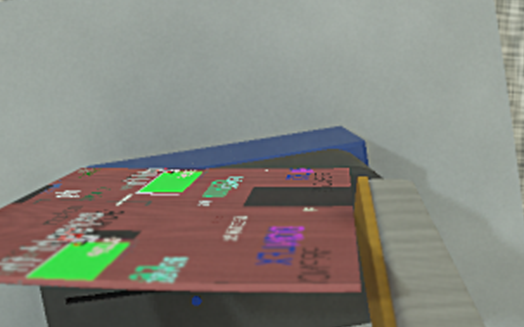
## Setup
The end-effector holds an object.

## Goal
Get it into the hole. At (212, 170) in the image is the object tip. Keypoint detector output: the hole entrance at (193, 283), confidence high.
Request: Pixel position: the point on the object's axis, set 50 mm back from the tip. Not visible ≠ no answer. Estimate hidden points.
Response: (165, 219)

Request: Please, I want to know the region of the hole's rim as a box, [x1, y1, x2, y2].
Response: [71, 261, 317, 303]

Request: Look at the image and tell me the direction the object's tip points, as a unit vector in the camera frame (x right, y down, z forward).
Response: [0.09, -0.04, 0.99]

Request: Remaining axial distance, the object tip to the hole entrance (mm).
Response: Can't tell exactly from nearly end-on: probably 0 to 14 mm. A look from the side would settle it.

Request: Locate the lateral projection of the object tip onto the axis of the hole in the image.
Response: (192, 289)

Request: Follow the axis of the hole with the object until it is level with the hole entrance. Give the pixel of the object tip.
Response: (213, 167)

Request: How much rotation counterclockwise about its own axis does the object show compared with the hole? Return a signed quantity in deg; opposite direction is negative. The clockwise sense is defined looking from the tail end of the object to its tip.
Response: -8

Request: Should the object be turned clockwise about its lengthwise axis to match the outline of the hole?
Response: No

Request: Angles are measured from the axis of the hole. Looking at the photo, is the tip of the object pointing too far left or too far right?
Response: It's pointing too far right.

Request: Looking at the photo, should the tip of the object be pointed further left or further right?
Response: It should be pointed further left.

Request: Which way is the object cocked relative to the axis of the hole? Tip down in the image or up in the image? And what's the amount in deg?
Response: Up, 1°

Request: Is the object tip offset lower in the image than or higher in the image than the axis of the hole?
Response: Higher

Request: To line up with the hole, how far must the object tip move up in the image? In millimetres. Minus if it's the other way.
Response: -24.3
